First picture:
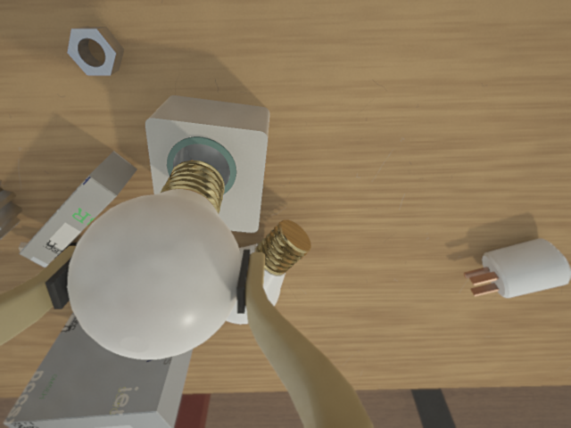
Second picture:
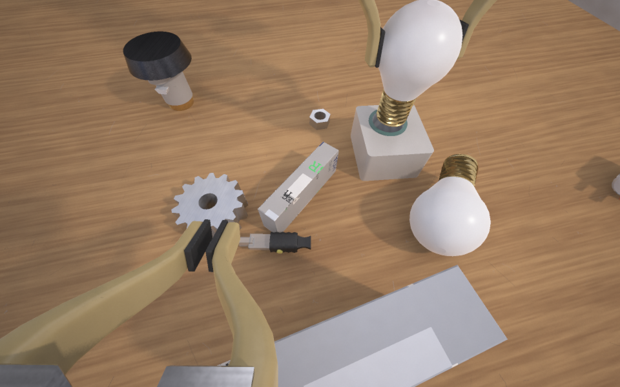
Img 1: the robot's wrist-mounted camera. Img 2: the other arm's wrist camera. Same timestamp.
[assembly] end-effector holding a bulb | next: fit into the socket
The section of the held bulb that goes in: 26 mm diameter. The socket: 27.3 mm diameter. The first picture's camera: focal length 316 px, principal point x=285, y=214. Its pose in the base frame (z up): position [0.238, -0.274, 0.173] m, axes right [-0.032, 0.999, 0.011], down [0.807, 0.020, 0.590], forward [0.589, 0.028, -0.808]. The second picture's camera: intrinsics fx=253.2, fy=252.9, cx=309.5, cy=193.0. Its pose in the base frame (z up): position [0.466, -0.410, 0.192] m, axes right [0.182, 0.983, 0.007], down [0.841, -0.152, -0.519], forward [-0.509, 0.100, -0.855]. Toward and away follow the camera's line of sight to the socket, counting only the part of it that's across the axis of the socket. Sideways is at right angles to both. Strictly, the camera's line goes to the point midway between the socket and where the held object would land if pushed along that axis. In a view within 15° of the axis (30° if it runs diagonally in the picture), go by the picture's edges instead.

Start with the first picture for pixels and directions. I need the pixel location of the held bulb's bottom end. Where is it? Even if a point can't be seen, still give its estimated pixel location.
x=197, y=183
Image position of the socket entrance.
x=201, y=170
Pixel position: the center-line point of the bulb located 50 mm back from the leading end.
x=168, y=258
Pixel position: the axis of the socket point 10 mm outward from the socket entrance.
x=197, y=180
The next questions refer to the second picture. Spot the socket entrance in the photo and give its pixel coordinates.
x=388, y=121
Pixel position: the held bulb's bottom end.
x=391, y=116
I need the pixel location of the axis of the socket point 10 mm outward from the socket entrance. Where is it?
x=391, y=112
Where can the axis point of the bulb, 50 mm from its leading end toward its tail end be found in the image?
x=412, y=58
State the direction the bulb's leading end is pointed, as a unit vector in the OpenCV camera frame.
[-0.02, 0.52, 0.85]
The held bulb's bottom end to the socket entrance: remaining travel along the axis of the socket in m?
0.008 m
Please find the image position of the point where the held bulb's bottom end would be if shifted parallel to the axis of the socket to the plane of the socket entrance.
x=388, y=123
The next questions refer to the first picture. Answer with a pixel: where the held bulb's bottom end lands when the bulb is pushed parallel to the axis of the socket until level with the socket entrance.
x=201, y=175
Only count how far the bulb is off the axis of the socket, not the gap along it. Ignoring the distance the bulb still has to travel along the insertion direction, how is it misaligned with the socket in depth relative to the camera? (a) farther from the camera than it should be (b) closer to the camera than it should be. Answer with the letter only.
a
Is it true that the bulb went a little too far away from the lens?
Yes
